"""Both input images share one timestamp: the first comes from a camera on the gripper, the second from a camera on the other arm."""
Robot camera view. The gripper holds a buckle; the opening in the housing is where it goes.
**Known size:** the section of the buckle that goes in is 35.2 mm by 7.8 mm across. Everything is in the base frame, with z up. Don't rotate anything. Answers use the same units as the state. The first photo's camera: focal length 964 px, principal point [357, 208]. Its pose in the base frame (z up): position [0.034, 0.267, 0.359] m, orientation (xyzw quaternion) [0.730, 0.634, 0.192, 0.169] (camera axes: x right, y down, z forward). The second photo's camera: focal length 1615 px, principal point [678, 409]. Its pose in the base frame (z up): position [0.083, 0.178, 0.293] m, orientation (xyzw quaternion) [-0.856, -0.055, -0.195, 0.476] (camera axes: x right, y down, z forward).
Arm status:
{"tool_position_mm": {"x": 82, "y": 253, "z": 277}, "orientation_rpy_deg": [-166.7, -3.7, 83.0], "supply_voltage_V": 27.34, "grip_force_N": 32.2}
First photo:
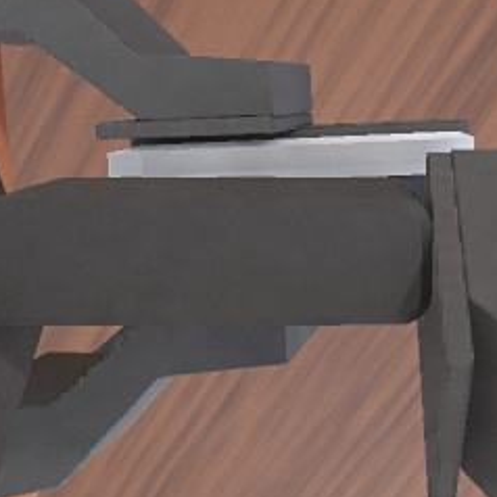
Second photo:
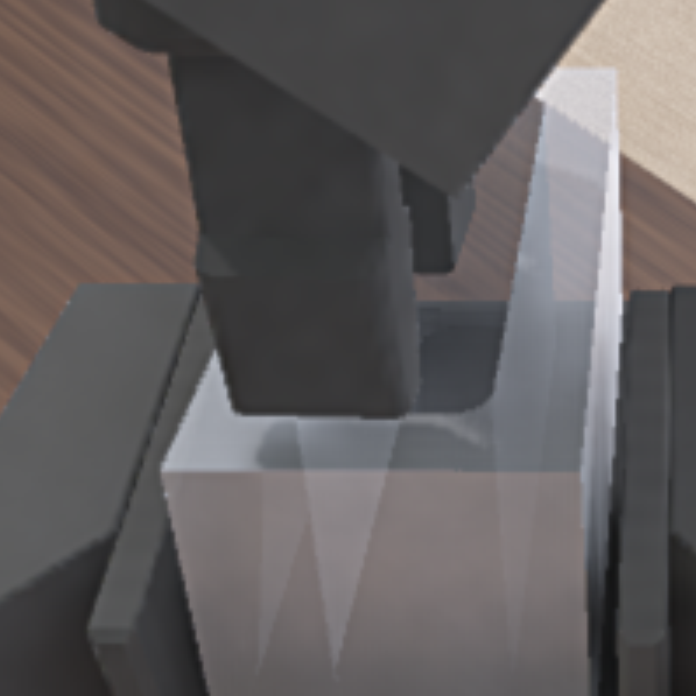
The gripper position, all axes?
{"x": 82, "y": 253, "z": 277}
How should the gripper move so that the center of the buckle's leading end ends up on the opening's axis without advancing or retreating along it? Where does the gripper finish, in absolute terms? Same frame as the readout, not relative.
{"x": 84, "y": 258, "z": 278}
